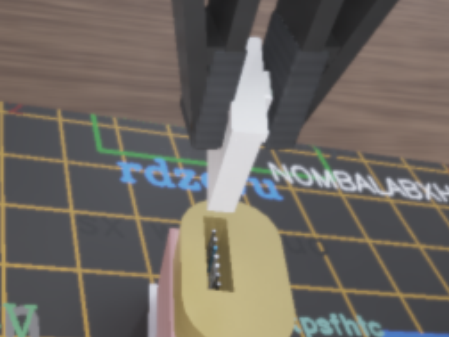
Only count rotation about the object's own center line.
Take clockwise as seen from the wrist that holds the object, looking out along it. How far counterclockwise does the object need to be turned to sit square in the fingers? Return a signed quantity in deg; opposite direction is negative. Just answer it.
8.8
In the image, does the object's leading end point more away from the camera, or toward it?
away
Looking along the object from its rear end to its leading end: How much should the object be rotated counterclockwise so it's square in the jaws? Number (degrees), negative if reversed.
8.8
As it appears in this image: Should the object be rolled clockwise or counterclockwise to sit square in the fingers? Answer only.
counterclockwise
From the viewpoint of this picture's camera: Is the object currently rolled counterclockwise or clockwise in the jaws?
clockwise
